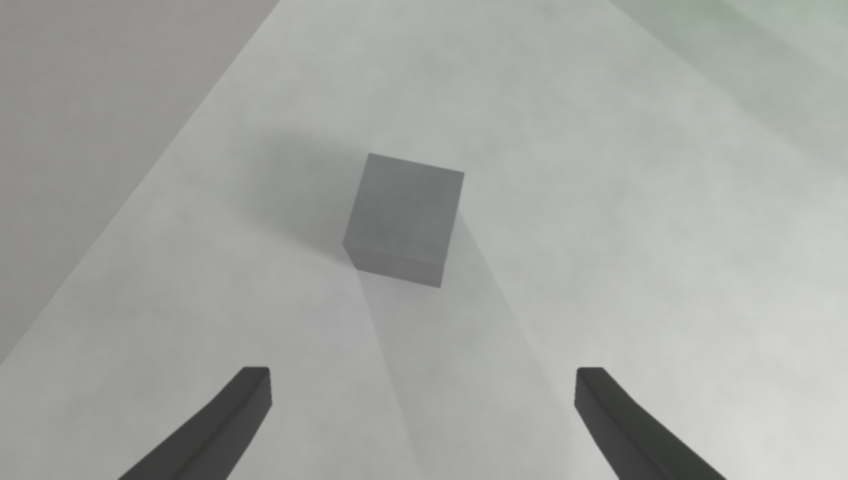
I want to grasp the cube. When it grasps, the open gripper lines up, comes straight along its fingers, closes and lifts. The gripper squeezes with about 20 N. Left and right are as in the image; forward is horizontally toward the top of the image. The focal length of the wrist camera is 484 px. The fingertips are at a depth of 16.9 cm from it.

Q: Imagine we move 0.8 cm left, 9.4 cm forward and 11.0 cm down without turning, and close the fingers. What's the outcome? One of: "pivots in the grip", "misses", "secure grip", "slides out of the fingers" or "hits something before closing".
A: secure grip
